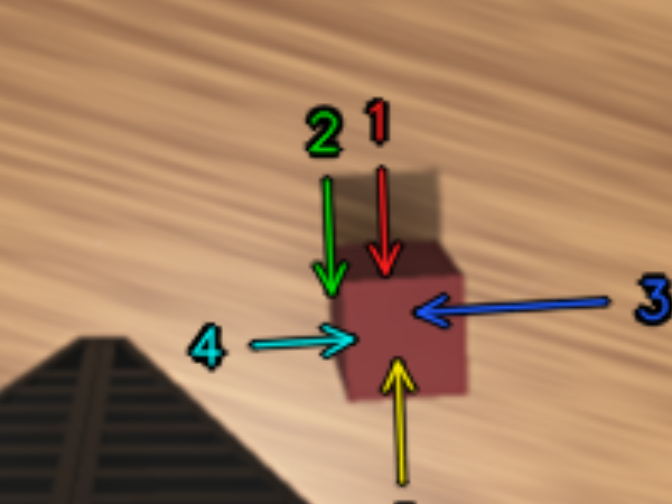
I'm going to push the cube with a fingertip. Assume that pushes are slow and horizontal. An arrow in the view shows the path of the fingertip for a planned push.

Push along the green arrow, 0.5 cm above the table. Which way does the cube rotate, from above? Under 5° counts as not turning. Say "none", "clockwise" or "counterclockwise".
counterclockwise
